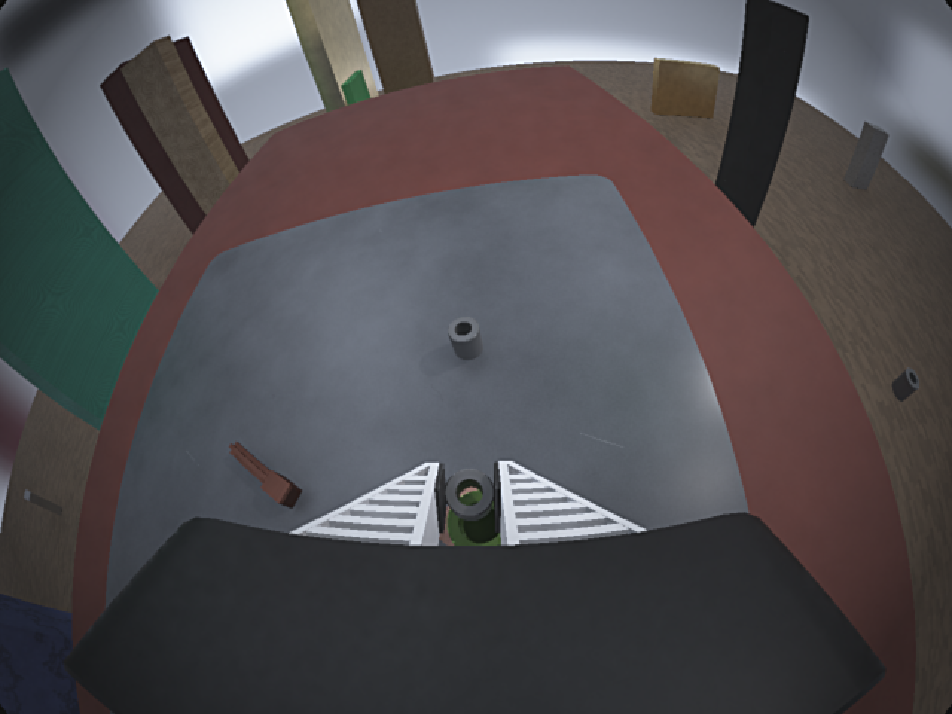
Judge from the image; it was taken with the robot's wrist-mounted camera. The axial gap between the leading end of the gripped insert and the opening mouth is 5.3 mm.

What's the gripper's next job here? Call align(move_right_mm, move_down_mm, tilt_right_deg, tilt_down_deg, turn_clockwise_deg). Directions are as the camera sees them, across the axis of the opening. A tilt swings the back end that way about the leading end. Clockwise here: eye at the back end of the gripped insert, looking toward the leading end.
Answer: align(2.6, 7.6, -4, -1, 0)
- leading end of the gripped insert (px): (471, 499)
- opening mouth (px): (480, 522)
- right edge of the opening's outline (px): (502, 522)
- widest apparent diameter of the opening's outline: 44 px
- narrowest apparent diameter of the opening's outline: 42 px
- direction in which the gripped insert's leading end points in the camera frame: [0.02, 0.50, 0.87]
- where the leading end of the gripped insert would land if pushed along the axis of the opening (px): (472, 501)
